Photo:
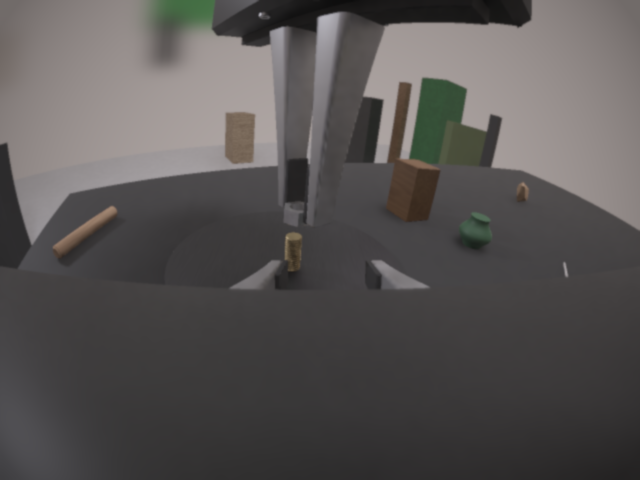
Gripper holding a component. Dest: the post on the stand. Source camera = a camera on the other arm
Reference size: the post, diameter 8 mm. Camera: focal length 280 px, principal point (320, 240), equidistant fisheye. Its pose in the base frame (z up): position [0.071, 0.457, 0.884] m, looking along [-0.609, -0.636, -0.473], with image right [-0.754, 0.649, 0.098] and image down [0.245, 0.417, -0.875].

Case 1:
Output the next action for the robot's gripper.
Move the component 1.3 mm to the left. Then push it straight on.
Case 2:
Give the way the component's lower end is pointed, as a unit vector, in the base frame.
[0.00, 0.00, -1.00]
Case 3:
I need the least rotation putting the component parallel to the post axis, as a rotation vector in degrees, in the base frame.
[0, 0, 0]
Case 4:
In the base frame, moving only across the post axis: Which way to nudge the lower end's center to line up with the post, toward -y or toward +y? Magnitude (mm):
-y, 0.9 mm
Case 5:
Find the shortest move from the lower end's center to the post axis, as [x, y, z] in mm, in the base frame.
[1.0, -0.9, 0.0]
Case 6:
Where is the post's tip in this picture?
(293, 236)
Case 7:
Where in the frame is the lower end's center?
(297, 220)
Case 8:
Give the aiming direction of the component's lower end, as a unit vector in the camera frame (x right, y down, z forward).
[-0.10, 0.88, 0.47]
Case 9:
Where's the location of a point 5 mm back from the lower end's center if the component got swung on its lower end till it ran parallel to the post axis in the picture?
(298, 210)
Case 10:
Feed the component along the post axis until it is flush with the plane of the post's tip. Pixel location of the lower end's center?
(296, 236)
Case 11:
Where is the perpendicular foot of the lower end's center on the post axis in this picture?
(294, 220)
